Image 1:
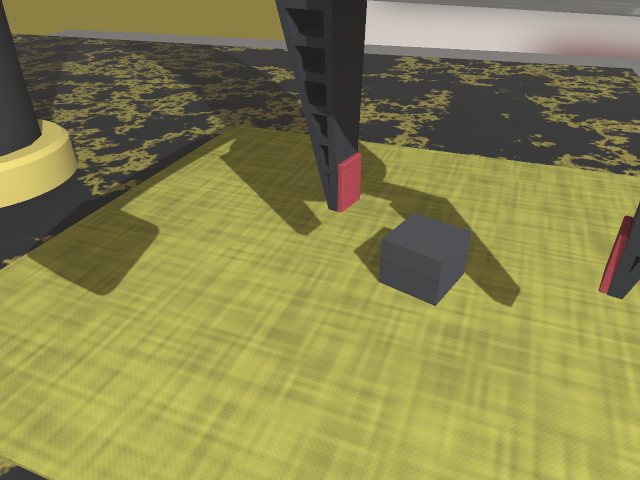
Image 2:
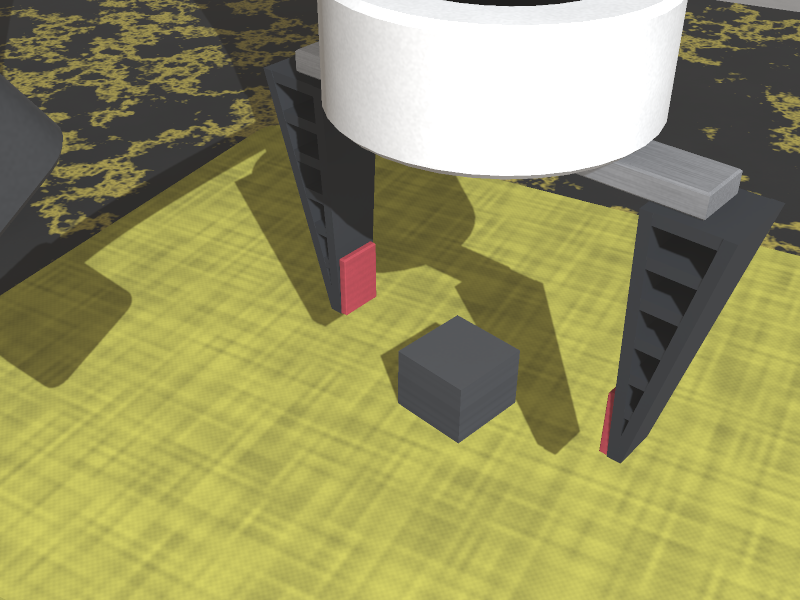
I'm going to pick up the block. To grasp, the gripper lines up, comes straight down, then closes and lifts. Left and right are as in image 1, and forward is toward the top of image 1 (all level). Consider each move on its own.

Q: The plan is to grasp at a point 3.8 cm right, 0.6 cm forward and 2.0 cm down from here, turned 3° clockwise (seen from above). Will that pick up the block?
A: No

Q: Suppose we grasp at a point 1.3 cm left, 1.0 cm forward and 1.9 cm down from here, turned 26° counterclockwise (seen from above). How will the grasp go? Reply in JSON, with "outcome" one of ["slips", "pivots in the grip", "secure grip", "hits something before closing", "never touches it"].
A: {"outcome": "slips"}

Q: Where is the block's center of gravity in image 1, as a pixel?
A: (424, 257)

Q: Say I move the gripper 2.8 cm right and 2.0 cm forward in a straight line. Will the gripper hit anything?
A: No

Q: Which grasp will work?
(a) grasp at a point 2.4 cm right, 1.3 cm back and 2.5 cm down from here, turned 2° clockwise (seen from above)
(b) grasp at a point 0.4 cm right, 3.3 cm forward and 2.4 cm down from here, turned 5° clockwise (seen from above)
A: (b)

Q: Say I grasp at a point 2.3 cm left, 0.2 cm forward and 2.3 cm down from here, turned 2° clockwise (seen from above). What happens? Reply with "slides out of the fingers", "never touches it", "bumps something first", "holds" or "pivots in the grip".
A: never touches it

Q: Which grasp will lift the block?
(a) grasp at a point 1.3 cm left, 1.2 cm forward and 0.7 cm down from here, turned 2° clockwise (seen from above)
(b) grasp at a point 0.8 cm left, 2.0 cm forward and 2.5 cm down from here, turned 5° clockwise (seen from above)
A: (b)

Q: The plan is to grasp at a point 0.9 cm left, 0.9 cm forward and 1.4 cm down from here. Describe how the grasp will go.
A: It's held firmly, and lifts cleanly.

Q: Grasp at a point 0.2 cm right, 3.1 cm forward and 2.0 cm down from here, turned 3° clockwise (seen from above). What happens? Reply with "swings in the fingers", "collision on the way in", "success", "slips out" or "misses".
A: success

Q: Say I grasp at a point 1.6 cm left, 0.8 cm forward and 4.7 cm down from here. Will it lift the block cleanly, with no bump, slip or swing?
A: No.

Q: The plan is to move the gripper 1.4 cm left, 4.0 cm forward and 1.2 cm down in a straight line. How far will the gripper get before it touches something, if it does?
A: All the way
